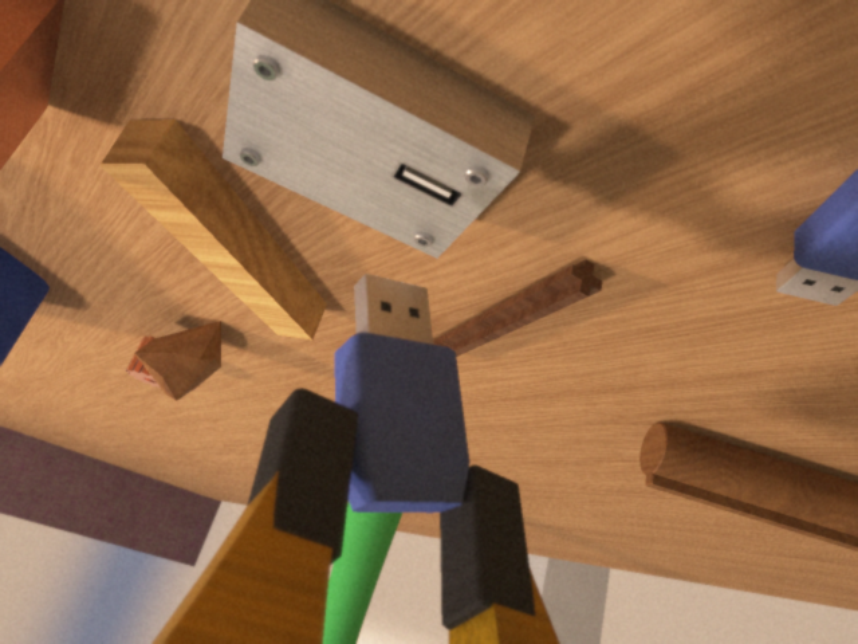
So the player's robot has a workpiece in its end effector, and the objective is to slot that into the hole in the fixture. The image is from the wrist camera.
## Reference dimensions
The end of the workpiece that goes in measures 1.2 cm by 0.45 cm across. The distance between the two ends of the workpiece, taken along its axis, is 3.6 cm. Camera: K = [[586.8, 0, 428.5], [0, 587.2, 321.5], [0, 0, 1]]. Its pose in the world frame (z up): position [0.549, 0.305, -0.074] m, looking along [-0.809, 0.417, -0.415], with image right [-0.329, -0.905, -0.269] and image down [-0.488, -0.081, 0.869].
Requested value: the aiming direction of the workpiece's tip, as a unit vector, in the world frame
[0.09, 0.35, -0.93]

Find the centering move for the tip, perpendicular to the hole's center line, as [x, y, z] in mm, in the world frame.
[-0.2, -0.1, 0.0]

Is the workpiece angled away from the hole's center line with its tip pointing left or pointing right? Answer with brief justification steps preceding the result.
Tip at [391, 286]
30 mm back along its center line: [404, 462]
If it were straight, that would be at [331, 457]
The difference has a component of 70.1 px right
At about 6.78 px/mm, that's 70.1 / 6.78 = 10.3 mm
Its rear end leans asin(10.3 / 30) = 20° that way, so its tip points left
Answer: Left

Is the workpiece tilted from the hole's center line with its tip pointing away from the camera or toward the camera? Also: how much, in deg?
7° away

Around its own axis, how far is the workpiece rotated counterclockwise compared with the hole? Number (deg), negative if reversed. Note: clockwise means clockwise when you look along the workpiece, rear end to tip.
-10

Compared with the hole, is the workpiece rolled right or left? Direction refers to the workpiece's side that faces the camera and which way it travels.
Right

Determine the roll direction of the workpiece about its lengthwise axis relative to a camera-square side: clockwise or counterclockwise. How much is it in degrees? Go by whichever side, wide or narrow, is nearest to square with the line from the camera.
31° clockwise

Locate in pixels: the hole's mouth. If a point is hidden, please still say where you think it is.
[427, 185]

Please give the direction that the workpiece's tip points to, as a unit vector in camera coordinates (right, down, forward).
[-0.10, -0.88, 0.46]

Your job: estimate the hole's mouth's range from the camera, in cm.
11.2 cm

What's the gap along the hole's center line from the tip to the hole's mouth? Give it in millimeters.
22.3 mm

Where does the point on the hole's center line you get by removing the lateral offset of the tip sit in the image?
[392, 286]

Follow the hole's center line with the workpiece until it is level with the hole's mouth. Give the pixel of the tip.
[426, 184]
